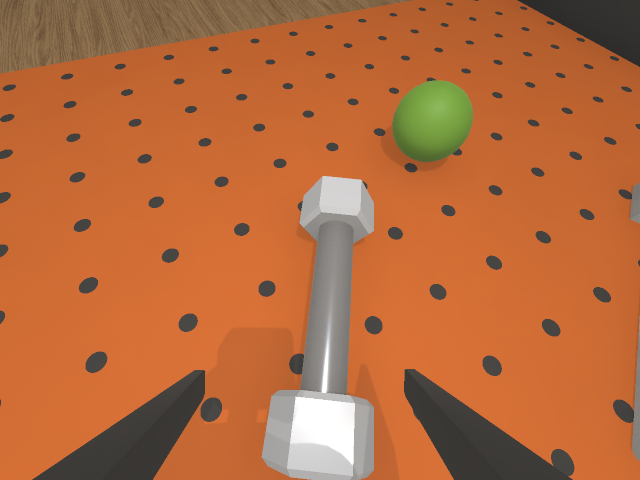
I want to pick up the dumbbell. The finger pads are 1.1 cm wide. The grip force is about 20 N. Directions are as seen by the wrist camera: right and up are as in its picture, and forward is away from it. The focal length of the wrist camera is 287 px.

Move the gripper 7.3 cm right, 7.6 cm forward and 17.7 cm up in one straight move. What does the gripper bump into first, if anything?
Nothing

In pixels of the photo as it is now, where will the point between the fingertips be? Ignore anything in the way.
(421, 60)

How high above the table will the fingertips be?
8.8 cm
